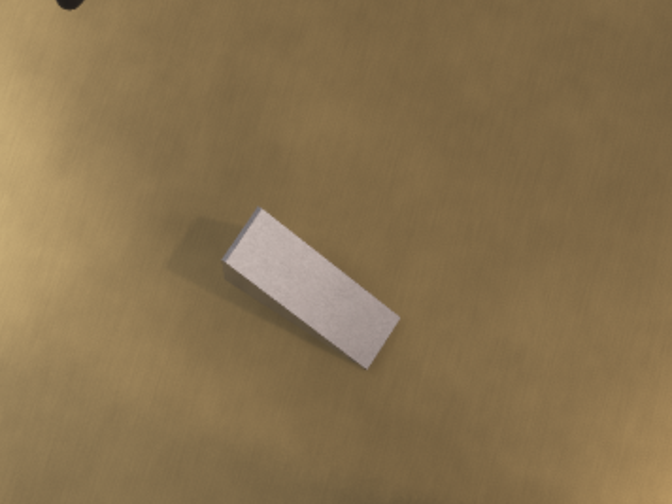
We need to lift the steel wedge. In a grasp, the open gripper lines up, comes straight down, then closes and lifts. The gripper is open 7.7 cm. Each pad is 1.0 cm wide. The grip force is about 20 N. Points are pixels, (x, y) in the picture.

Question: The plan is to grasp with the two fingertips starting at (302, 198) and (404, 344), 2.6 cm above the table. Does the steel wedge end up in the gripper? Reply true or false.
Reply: false
